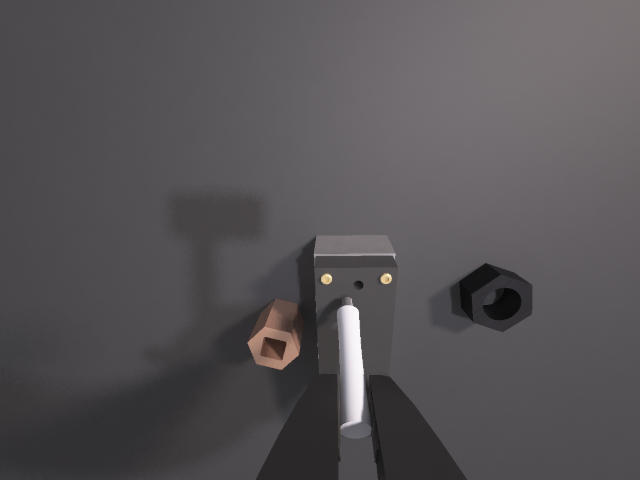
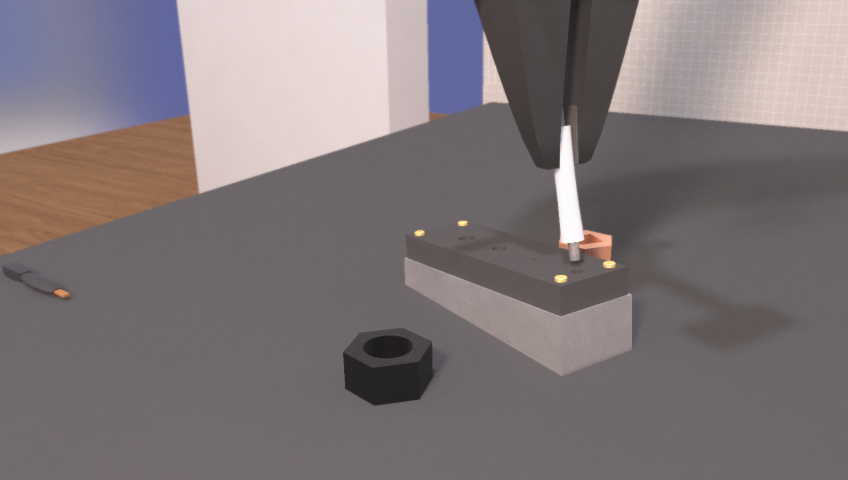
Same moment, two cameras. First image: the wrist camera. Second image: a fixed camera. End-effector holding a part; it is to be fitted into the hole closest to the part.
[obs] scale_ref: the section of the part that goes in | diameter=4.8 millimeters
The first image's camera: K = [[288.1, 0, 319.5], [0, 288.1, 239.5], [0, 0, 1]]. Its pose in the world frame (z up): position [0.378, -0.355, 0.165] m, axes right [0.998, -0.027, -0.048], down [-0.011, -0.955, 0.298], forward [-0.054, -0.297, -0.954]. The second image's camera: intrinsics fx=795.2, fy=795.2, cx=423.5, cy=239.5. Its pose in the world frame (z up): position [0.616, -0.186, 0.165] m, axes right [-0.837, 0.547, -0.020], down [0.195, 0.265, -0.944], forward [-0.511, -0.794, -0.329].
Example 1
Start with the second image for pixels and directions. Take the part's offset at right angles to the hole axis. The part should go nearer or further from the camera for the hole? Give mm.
Nearer, 8.7 mm.
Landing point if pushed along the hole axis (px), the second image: (575, 265)
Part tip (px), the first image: (346, 300)
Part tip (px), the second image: (575, 259)
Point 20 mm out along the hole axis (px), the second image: (575, 226)
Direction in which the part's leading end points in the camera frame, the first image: [0.04, -0.51, 0.86]
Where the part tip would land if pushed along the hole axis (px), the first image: (346, 297)
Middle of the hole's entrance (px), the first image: (358, 285)
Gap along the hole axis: 2.8 mm
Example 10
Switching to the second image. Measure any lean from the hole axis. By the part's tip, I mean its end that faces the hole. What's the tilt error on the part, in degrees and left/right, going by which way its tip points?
5.7° right
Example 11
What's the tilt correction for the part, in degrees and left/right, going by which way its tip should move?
5.7° left
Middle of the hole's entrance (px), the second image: (576, 271)
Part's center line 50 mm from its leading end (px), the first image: (353, 403)
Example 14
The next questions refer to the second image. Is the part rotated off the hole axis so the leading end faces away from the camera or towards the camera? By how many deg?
Towards, 5.7°
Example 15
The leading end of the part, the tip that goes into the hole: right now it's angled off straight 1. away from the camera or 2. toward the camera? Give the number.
2
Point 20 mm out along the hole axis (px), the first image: (362, 310)
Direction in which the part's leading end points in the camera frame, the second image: [0.15, 0.98, 0.14]
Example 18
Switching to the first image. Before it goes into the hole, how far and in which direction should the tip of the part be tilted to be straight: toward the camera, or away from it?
8.0° away from the camera
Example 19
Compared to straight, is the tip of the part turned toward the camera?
Yes
